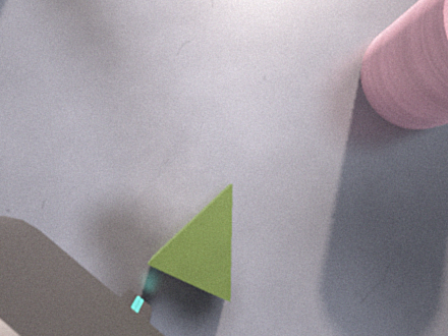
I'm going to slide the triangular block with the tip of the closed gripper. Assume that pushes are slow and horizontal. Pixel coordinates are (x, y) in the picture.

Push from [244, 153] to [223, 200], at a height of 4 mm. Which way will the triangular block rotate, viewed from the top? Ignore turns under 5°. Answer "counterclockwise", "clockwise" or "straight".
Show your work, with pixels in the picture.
In the picture, it goes mostly down.
The center of mass is at [203, 246].
The push's line passes through the center of mass.
Pushing down, through the center of mass, slides it with almost no turn.
Answer: straight
